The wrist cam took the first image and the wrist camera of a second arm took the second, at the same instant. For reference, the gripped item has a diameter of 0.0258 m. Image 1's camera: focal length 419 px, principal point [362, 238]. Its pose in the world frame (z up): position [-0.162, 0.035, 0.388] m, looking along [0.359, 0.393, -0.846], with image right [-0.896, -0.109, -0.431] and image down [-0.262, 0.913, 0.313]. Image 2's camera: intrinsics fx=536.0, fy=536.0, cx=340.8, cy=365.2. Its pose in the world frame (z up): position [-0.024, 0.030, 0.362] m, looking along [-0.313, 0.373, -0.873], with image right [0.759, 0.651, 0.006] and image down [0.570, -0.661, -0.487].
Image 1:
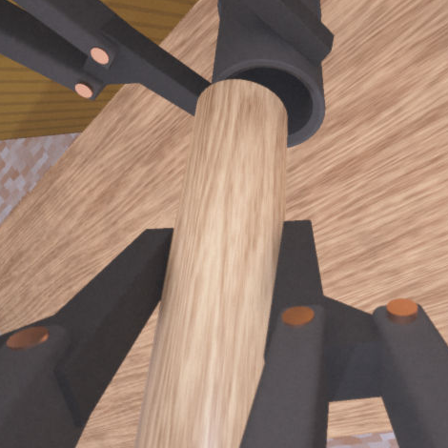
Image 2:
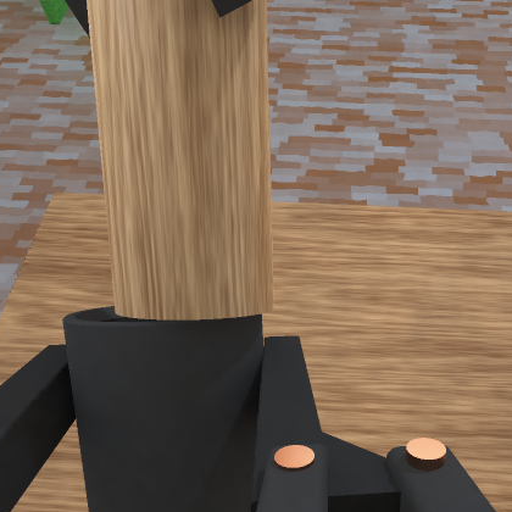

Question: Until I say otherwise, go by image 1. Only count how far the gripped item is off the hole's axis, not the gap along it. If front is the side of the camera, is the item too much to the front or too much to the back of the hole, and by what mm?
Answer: Too much to the back, 2.9 mm.

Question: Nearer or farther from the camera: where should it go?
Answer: nearer

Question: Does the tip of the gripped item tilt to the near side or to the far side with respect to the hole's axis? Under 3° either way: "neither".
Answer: neither

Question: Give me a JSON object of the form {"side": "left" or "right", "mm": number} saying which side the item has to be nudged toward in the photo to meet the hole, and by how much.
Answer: {"side": "right", "mm": 7.3}

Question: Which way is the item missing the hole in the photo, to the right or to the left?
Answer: It's missing it to the left.

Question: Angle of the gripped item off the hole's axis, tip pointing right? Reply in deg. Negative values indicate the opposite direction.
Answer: 1

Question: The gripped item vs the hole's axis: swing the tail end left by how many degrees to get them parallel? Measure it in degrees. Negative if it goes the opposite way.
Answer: -1
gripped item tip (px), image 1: [243, 116]
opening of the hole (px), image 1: [269, 110]
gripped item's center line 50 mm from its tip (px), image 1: [228, 265]
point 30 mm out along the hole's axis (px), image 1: [267, 189]
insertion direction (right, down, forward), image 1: [-0.11, -0.84, 0.53]
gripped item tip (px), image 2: [197, 309]
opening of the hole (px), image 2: [166, 310]
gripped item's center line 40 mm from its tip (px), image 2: [182, 47]
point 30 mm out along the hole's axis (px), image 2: [149, 128]
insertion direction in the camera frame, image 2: [0.02, 0.98, 0.22]
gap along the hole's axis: 0.5 mm
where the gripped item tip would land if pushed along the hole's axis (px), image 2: [197, 312]
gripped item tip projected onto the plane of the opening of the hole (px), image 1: [243, 115]

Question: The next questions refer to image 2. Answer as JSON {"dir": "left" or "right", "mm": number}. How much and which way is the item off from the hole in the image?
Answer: {"dir": "right", "mm": 5.1}
